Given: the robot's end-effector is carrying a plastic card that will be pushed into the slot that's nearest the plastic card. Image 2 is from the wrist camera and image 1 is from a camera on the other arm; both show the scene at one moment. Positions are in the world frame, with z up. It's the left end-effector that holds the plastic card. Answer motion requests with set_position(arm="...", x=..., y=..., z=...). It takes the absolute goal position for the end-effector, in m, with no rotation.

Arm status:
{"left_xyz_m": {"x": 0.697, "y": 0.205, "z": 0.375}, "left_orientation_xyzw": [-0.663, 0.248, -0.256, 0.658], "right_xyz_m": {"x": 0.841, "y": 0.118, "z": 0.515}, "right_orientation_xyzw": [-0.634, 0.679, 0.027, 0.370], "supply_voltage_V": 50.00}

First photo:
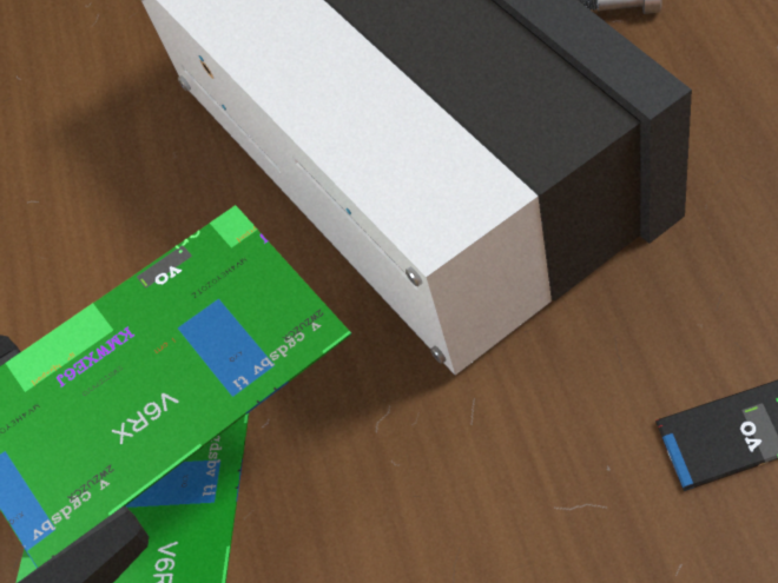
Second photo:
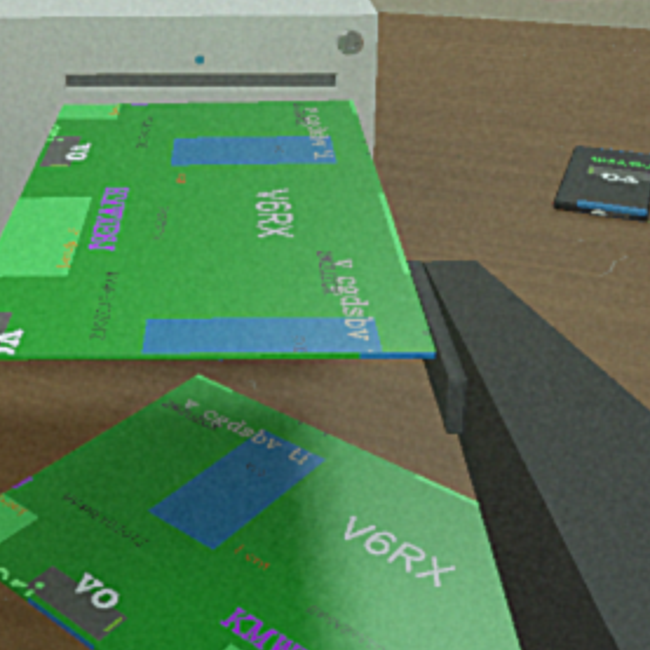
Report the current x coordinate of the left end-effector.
0.697

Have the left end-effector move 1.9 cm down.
set_position(arm="left", x=0.697, y=0.205, z=0.356)
